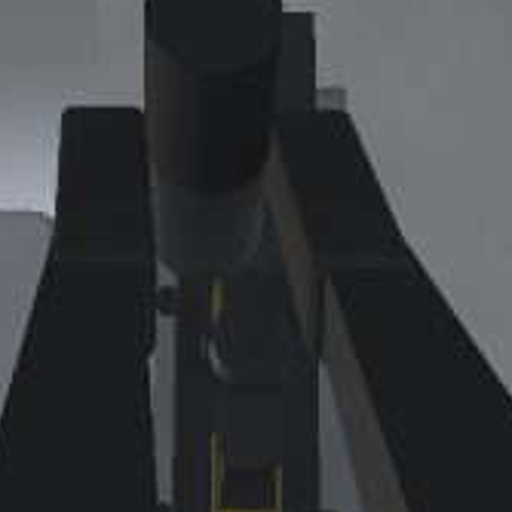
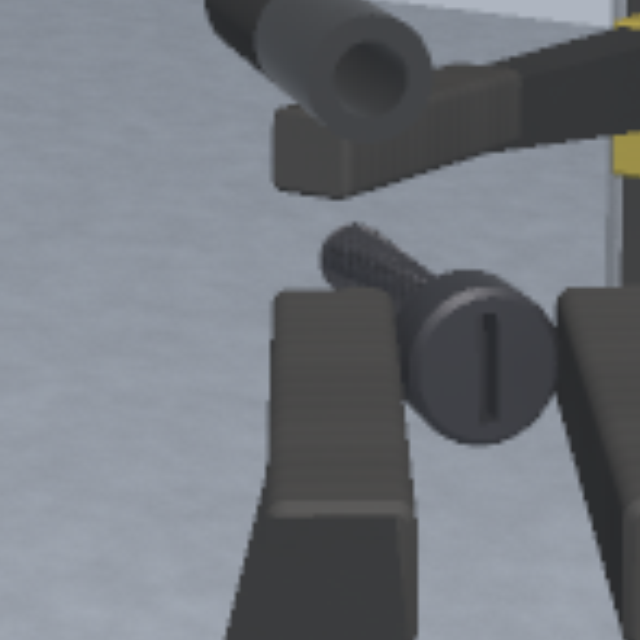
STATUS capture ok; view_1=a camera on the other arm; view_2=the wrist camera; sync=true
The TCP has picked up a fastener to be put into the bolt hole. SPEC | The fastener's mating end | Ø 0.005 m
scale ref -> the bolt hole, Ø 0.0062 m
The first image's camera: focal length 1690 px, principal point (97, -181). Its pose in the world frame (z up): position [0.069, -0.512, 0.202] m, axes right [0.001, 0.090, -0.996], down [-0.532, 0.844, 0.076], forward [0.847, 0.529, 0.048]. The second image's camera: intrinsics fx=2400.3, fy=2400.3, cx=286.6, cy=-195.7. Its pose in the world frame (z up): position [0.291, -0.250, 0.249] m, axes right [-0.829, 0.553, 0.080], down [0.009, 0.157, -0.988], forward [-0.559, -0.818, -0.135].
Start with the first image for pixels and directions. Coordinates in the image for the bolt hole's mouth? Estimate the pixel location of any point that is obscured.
(203, 227)

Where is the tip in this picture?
(271, 251)

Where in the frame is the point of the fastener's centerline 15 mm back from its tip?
(259, 309)

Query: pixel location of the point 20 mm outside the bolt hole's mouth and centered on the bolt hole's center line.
(199, 314)

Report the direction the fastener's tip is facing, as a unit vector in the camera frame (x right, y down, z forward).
[0.01, -0.63, -0.78]

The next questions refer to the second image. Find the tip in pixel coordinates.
(352, 256)

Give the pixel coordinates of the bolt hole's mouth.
(370, 78)

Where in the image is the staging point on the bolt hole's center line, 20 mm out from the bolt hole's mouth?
(451, 136)

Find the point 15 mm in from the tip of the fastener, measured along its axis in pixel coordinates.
(420, 312)

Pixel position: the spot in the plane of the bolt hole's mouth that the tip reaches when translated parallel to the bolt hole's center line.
(273, 178)

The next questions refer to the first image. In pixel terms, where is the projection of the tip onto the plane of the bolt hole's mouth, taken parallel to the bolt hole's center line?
(284, 150)

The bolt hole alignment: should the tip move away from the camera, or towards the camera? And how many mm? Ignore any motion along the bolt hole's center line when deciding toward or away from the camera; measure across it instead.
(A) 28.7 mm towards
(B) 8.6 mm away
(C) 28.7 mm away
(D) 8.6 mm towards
D

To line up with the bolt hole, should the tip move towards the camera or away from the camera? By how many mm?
8.6 mm towards

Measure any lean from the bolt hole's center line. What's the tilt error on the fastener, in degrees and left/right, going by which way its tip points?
2° right

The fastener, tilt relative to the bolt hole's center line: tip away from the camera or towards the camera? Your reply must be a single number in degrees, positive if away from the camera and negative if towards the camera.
1
